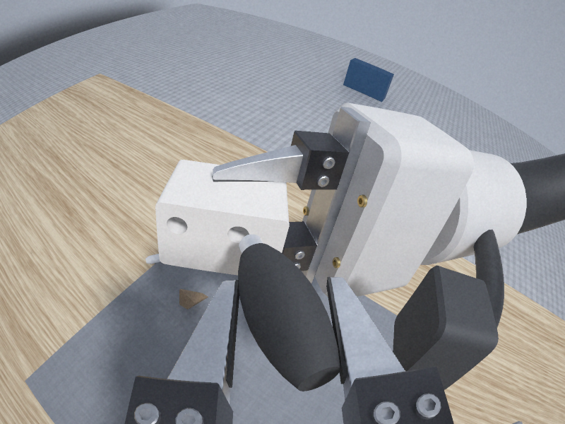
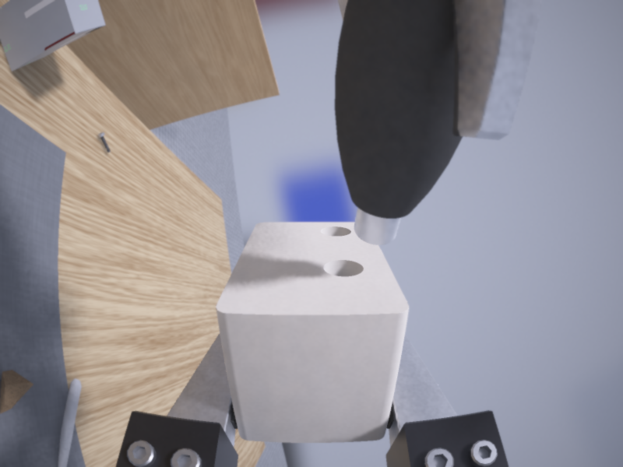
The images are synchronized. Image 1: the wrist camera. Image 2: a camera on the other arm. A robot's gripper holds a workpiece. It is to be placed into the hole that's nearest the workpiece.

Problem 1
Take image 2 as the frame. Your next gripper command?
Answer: Swing the workpiece's back end 7° left and 19° away from the camera, pivoting on its leading end. Move the workpiece 5.2 mm left and 3.1 mm away from the camera. Then push it straight in.
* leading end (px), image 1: [249, 242]
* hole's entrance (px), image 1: [238, 234]
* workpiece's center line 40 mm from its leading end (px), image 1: [303, 349]
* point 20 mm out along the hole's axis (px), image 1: [232, 279]
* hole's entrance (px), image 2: [343, 267]
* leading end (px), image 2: [374, 231]
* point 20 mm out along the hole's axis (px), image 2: [346, 159]
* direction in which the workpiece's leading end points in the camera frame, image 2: [-0.08, 0.78, 0.62]
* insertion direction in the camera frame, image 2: [0.00, 0.95, 0.31]
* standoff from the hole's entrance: 8.4 mm
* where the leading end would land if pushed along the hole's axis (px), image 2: [371, 276]
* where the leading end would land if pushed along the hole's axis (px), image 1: [251, 226]
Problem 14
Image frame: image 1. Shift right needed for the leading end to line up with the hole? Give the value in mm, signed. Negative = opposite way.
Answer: -4.0
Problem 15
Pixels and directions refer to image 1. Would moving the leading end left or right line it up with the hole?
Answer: left
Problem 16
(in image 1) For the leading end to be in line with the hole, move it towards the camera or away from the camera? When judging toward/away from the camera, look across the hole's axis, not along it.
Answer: away
